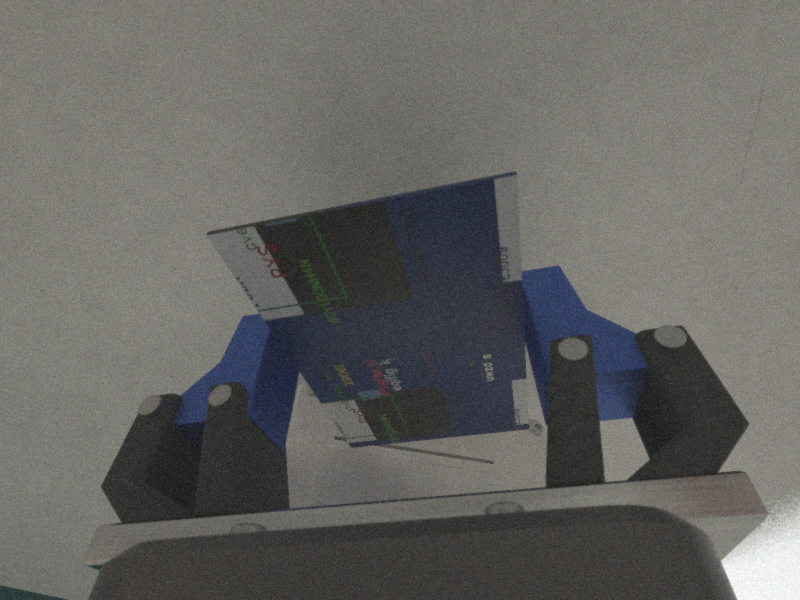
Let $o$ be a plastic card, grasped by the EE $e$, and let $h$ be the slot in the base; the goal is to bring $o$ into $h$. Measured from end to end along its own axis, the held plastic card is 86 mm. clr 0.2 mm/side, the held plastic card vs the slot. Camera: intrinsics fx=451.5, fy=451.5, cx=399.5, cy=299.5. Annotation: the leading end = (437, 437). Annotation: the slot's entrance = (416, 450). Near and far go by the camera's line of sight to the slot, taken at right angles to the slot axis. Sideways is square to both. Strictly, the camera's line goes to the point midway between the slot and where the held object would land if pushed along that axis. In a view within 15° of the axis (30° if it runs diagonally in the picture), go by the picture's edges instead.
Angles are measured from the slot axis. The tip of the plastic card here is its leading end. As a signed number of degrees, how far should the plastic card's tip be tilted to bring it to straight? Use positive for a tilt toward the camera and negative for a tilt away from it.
+21°
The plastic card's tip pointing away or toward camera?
away
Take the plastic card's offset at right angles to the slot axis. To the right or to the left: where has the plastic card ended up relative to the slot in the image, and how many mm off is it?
To the right, 4 mm
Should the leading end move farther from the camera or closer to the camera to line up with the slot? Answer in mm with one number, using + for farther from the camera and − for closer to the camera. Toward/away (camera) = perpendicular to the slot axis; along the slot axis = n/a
2
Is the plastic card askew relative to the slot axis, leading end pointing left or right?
right
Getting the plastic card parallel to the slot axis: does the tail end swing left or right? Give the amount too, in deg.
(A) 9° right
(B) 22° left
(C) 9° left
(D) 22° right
D
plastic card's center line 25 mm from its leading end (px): (421, 394)
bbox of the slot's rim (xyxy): [337, 436, 491, 463]
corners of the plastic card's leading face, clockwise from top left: (356, 445), (523, 427), (524, 430), (355, 447)
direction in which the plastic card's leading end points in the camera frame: [0.22, 0.67, 0.71]
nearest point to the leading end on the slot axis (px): (430, 426)
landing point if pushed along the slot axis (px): (423, 461)
